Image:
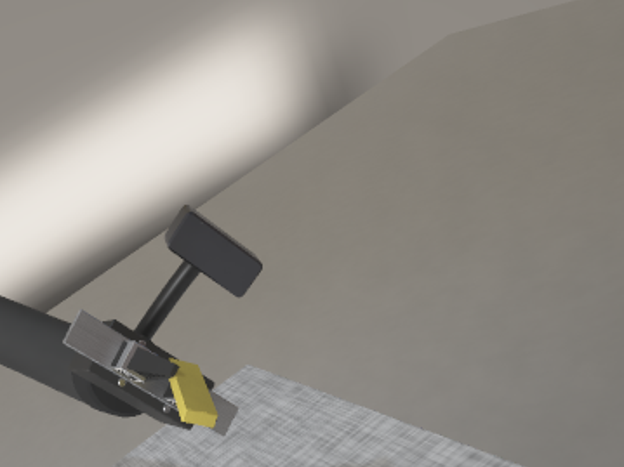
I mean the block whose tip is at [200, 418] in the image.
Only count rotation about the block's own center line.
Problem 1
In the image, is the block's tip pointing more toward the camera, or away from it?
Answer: Toward

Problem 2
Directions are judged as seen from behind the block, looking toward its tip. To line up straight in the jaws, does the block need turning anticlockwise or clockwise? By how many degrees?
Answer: Anticlockwise, 18°
